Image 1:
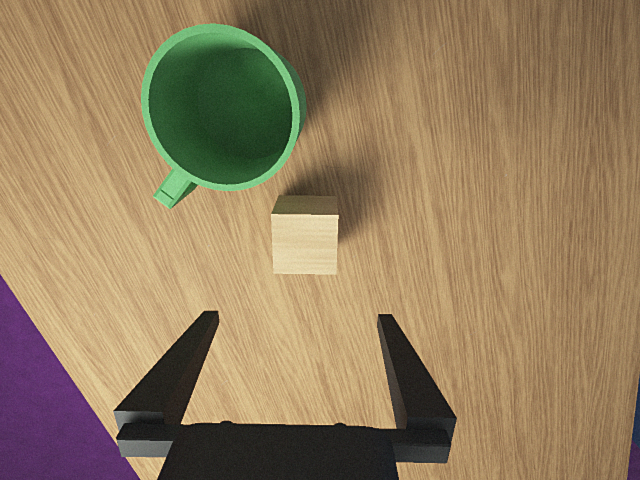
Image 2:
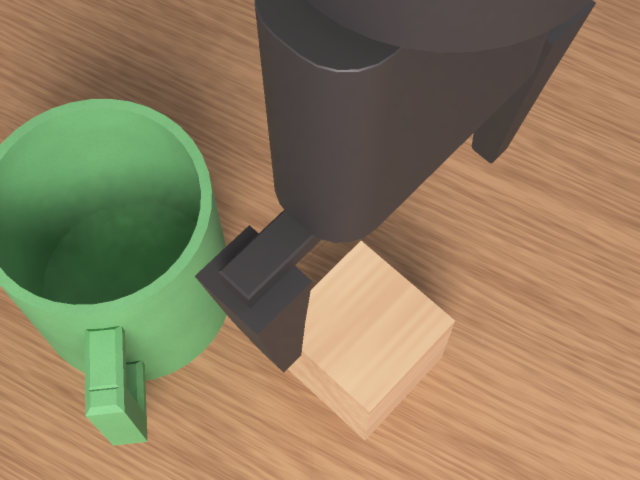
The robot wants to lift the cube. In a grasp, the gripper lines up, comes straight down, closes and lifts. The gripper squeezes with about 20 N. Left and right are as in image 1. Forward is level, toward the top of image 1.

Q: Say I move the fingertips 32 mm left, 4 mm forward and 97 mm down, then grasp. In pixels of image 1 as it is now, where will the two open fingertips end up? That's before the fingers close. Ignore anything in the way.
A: (209, 233) and (315, 235)

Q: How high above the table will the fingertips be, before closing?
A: 20 mm

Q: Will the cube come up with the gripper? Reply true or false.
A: false
